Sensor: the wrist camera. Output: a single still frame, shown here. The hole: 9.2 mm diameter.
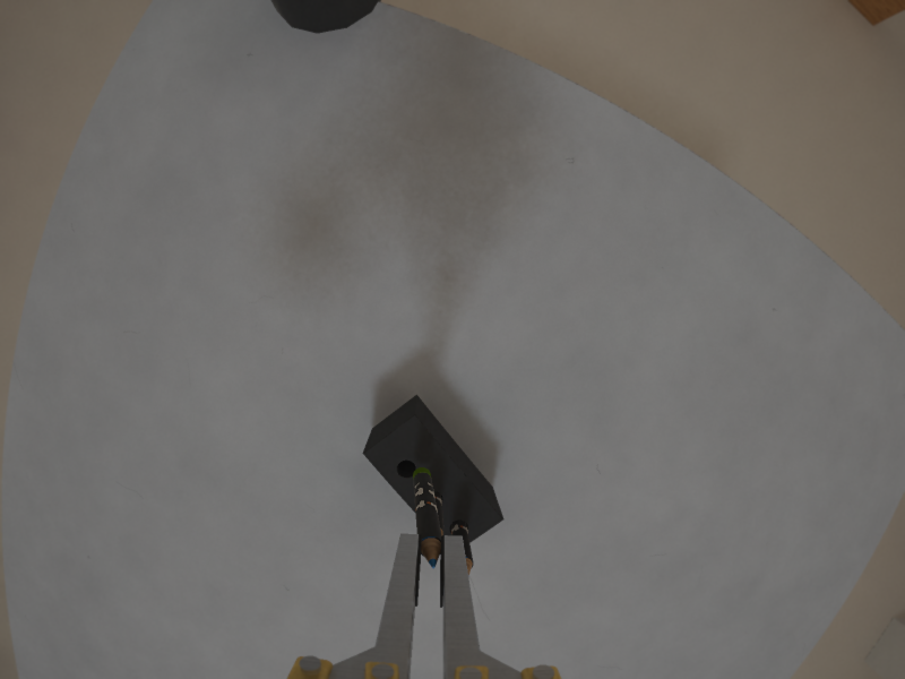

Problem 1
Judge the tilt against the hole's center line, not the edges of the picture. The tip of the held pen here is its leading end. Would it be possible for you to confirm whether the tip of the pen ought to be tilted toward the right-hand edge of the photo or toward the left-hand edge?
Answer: It ought to be tilted toward the right-hand edge.
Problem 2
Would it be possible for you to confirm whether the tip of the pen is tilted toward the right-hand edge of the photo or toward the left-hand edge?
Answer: It is tilted toward the left-hand edge.
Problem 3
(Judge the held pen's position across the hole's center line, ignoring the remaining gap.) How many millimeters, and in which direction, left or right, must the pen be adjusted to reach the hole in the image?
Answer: 7 mm, left
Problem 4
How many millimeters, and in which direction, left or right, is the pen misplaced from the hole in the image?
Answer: 7 mm, right
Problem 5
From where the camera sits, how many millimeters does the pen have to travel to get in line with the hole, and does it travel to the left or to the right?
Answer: 7 mm, to the left
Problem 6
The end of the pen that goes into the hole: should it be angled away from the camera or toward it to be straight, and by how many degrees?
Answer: Toward the camera, 3°
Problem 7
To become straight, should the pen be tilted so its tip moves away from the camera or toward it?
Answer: It should be tilted so its tip moves toward the camera.
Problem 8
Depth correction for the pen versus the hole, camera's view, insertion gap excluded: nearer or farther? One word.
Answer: farther
